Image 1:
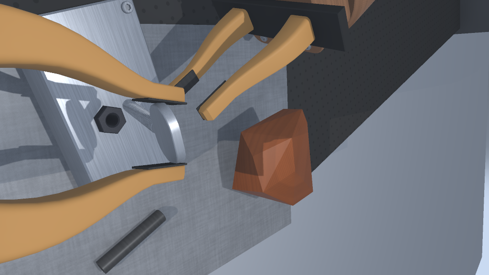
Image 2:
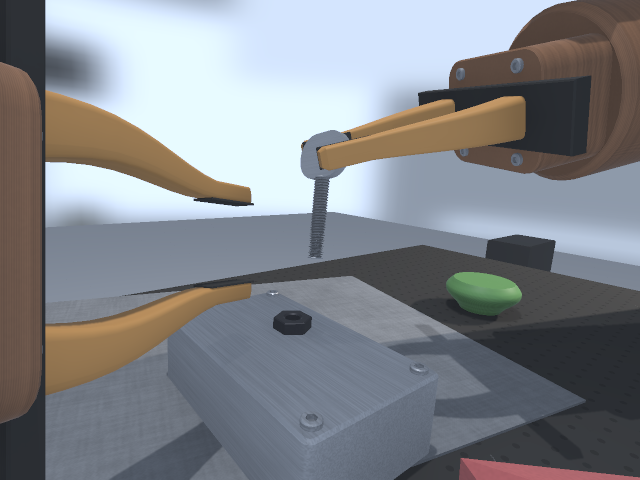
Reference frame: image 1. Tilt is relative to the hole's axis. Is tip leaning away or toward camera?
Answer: away

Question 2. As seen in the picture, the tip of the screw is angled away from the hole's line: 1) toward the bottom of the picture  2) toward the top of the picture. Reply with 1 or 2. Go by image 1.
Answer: 2

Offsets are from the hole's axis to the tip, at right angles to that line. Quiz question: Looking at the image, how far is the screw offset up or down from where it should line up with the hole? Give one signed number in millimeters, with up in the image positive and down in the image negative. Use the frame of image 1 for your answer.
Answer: +8.5 mm

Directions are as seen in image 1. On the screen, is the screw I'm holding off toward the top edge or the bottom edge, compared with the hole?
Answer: top

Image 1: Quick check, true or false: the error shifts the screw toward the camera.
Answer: True
